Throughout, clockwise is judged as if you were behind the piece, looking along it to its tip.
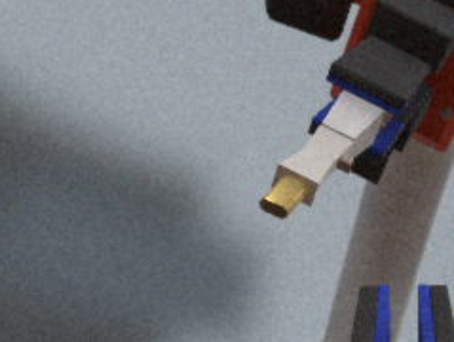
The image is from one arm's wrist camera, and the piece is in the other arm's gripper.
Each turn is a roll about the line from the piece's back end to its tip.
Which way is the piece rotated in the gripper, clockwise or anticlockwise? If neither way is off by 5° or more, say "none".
none
